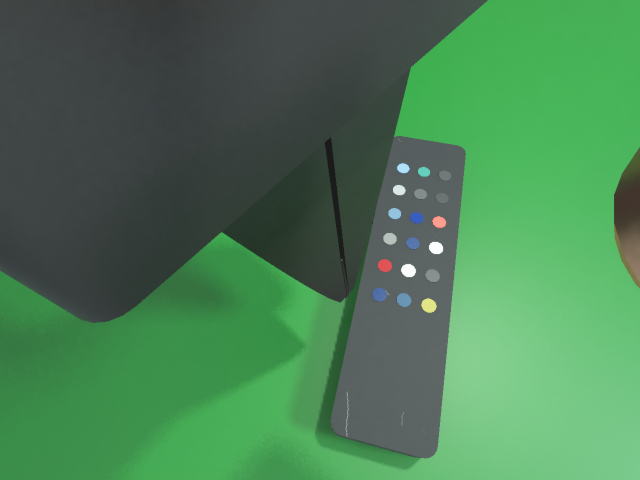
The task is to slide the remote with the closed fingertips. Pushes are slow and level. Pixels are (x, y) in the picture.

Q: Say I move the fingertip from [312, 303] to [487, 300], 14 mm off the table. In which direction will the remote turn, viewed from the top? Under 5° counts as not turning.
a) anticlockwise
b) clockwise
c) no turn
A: a
